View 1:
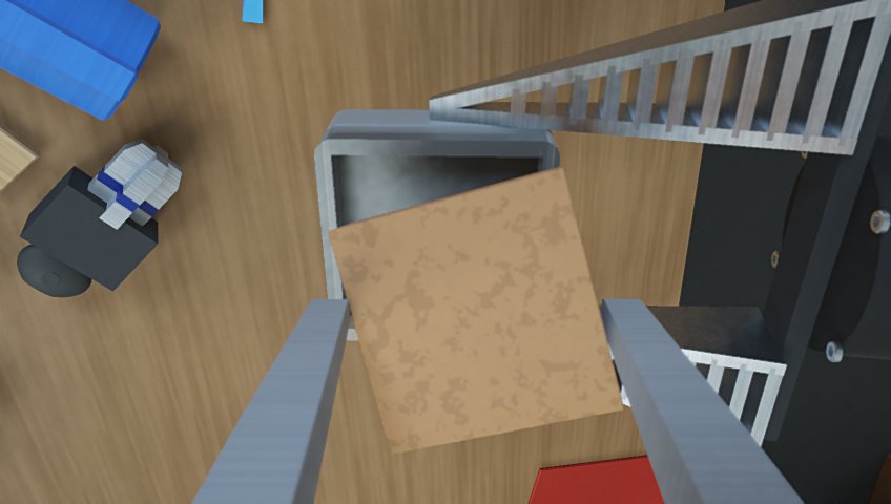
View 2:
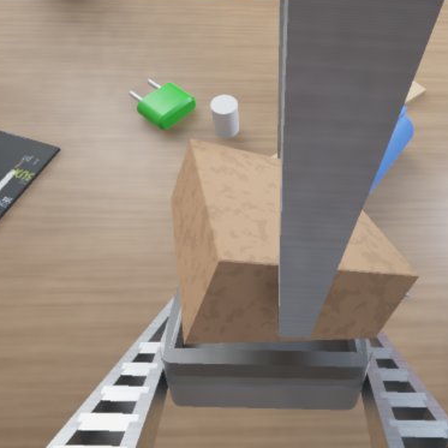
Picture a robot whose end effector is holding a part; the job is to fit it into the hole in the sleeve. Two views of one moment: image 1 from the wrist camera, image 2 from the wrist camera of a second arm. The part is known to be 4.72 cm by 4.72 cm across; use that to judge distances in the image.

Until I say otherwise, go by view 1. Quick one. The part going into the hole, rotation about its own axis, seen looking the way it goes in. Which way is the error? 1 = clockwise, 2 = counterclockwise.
2

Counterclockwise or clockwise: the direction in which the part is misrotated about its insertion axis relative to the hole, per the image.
counterclockwise

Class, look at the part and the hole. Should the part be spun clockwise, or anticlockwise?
clockwise

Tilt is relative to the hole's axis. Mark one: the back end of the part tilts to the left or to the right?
left

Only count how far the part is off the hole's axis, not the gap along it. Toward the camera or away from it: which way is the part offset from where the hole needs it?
Away

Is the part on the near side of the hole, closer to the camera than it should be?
No

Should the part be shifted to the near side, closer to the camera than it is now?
Yes

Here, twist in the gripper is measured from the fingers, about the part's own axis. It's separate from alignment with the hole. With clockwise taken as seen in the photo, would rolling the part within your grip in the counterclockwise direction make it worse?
Yes

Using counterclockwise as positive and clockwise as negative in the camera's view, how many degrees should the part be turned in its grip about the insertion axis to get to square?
-15°

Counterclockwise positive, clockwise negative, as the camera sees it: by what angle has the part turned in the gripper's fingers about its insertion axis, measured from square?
15°

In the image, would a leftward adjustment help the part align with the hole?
Yes

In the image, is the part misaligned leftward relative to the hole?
No

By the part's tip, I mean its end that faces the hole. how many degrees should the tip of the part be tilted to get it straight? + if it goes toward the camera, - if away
+20°
